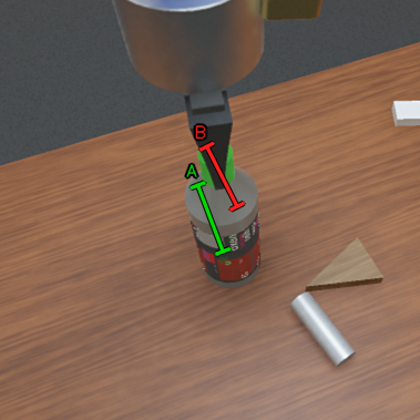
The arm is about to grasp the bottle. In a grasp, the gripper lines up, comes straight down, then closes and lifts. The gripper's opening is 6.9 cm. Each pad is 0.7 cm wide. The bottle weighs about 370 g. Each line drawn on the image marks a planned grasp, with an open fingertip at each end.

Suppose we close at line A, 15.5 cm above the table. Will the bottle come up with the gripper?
No
